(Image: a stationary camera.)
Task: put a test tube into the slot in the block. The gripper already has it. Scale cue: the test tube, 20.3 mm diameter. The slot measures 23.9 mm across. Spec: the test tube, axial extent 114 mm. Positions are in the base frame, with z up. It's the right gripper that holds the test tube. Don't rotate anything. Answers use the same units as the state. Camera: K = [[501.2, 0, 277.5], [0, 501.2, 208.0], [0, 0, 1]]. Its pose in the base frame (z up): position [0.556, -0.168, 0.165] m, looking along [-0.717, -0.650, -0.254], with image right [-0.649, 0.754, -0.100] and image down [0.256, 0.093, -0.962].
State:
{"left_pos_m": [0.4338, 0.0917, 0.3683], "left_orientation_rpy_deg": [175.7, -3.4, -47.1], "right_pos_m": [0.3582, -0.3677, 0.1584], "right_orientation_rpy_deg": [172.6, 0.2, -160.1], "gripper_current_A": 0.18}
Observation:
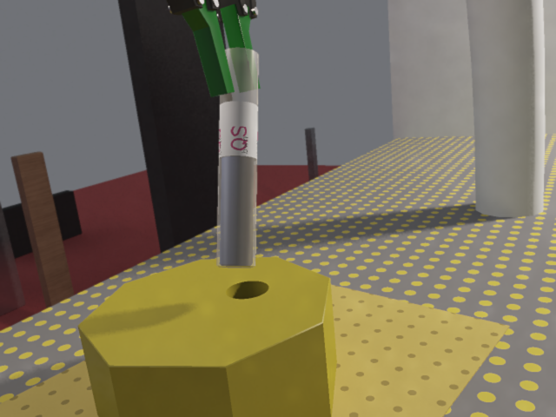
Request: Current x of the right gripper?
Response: 0.3582 m
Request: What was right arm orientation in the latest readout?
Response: [172.6, 0.2, -160.1]
